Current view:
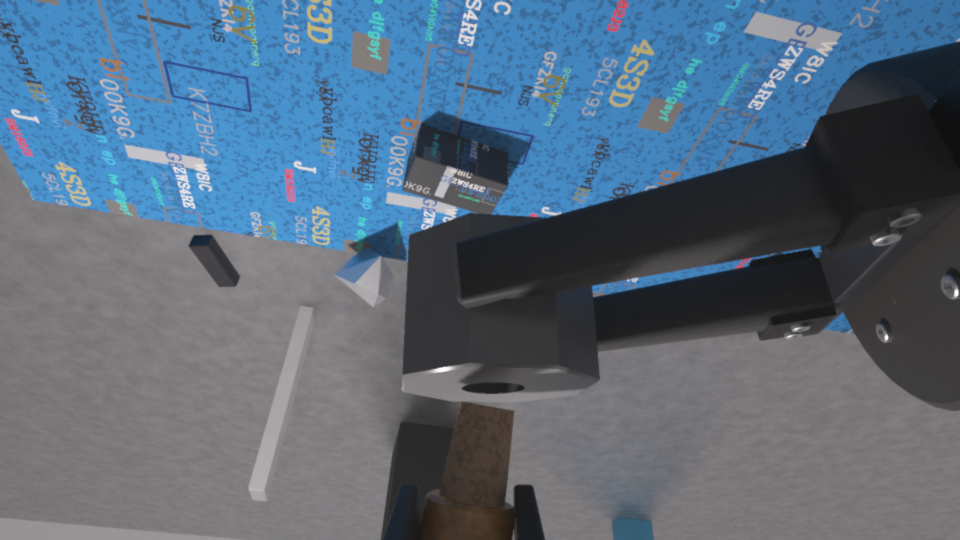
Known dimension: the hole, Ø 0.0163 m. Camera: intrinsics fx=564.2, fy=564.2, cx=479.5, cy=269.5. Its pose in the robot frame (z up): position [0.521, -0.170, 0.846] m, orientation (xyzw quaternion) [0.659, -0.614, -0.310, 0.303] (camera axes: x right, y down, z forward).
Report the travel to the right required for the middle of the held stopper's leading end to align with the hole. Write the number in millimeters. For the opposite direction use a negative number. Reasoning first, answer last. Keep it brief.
Leading end at (487, 405), hole at (493, 388)
Gap along the axis ≈ 4.5 mm
Pushed straight in, it lands at (487, 388)
Its miss has a component of 6.1 px to the left
Scale that way ≈ 3.92 px/mm
Offset = 6.1 / 3.92 = 1.6 mm
=> 1.6

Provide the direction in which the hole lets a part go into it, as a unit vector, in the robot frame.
[0.28, 0.06, -0.96]

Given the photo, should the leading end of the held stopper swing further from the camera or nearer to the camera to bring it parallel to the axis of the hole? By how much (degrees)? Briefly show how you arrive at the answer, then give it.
If it were straight, the held stopper would be seen about 82° from end-on
It's seen about 90° from end-on
Its rear end leans 90 - 82 = 8° further from the camera, so its leading end points nearer to the camera
=> Further, 8 deg

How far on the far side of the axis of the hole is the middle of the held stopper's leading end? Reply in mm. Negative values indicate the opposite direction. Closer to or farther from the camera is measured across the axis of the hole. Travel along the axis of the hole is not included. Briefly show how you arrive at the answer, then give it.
Leading end at (487, 405), hole at (493, 388)
Gap along the axis ≈ 4.5 mm
Pushed straight in, it lands at (487, 388)
Its miss has a component of 0.4 px nearer to the camera
Scale that way ≈ 0.71 px/mm
Offset = 0.4 / 0.71 = 0.6 mm
=> -0.6

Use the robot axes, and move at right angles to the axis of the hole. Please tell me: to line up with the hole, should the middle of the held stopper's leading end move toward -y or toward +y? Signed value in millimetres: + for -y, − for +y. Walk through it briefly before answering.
Move to the right ≈ 1.6 mm, along [0.07, -1.00, -0.04]
Move further from the camera ≈ 0.6 mm, along [-0.96, -0.06, -0.29]
y: 1.6 × -1.0 + 0.6 × -0.06 = -1.6 mm
=> 1.6

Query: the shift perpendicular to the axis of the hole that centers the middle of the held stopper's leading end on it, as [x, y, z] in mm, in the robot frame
[-0.5, -1.6, -0.2]

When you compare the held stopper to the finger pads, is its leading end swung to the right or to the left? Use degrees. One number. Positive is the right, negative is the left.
10
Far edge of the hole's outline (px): (493, 393)
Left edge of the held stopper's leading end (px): (460, 401)
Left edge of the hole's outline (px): (461, 388)
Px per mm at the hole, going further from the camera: 0.7
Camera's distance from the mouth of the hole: 14.7 cm
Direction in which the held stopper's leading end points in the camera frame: [0.17, -0.96, 0.23]
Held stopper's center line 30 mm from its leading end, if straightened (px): (488, 537)
